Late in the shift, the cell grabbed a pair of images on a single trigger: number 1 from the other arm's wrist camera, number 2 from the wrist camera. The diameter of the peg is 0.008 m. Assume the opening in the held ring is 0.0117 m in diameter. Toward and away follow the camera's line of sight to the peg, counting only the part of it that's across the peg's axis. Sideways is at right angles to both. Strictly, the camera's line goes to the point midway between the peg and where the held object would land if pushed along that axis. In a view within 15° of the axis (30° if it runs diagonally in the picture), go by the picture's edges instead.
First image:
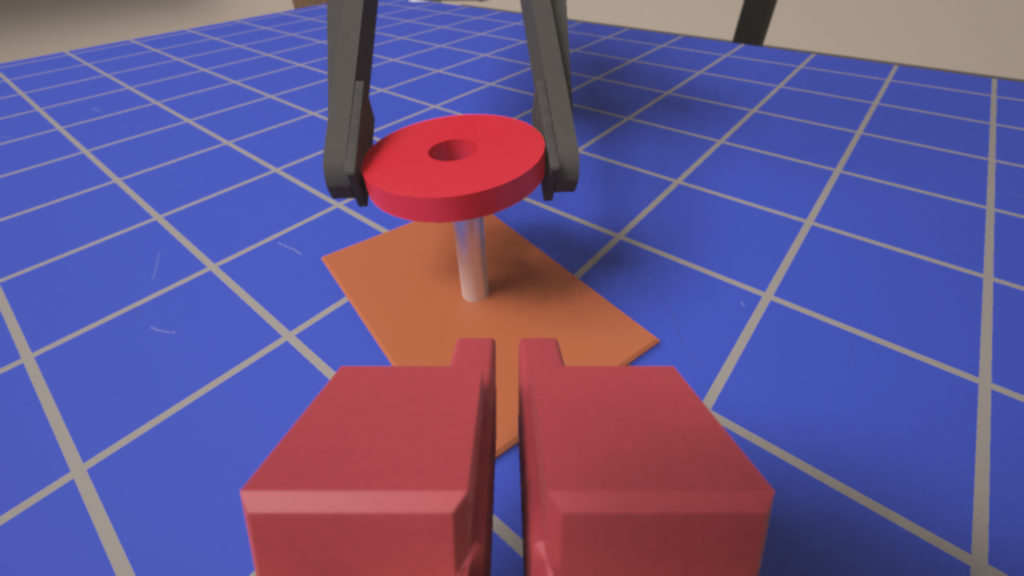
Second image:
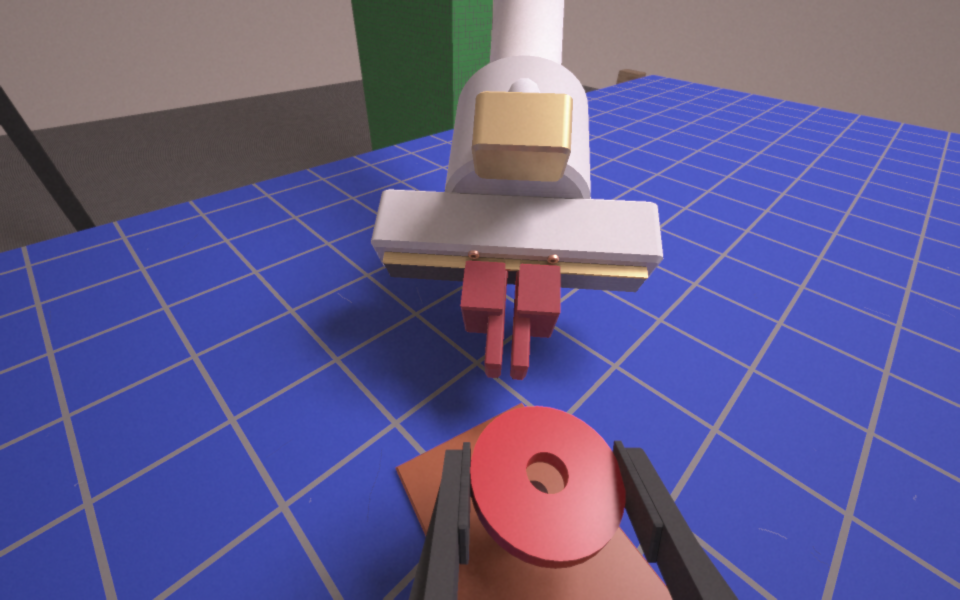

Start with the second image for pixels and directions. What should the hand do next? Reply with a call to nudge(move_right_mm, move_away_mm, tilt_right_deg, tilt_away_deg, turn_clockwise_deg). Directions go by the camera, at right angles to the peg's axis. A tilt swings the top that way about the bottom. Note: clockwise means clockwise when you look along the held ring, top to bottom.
nudge(-1.4, -0.6, -3, -1, 0)
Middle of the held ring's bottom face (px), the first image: (457, 173)
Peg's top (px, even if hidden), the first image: (466, 199)
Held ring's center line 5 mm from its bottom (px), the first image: (453, 154)
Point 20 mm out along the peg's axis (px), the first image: (458, 120)
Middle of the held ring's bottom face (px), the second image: (543, 482)
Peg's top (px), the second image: (534, 493)
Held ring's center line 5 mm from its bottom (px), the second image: (546, 474)
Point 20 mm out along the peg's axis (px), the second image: (544, 460)
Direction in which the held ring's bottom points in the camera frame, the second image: [-0.09, 0.76, 0.65]
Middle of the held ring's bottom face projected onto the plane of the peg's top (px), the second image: (539, 493)
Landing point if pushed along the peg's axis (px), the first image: (460, 200)
